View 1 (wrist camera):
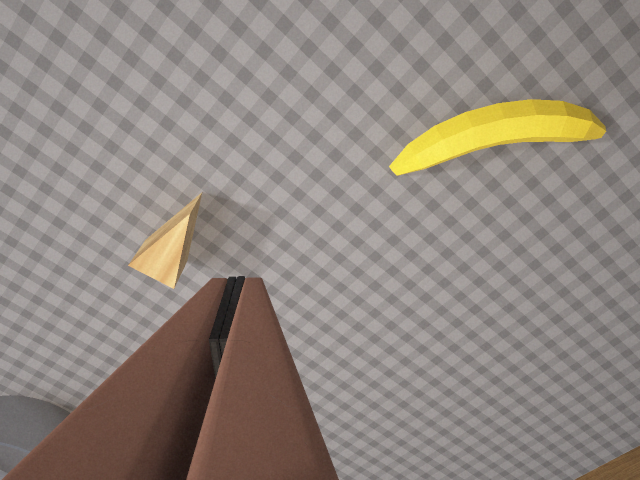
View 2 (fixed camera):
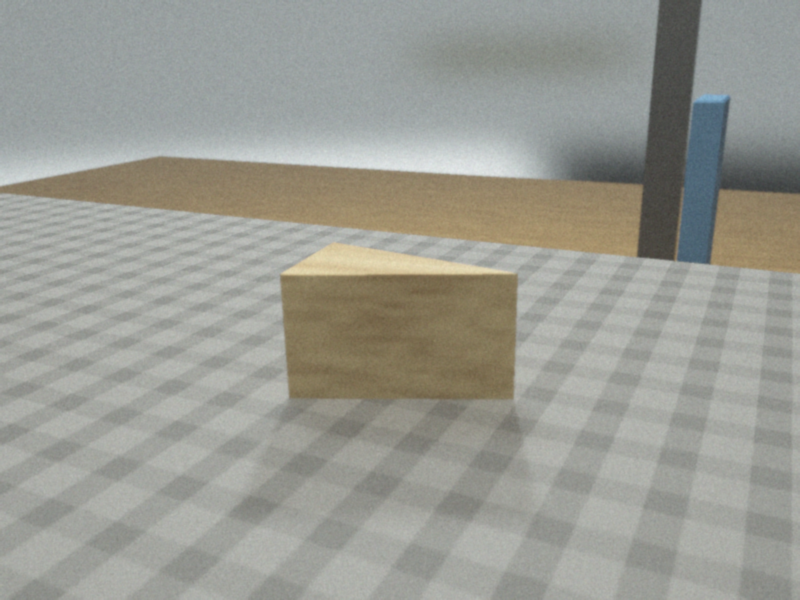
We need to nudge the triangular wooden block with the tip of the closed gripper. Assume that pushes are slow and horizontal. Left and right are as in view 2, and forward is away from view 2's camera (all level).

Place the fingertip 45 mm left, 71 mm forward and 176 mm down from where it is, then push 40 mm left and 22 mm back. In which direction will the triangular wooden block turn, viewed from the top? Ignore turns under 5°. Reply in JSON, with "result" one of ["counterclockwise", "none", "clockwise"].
{"result": "clockwise"}
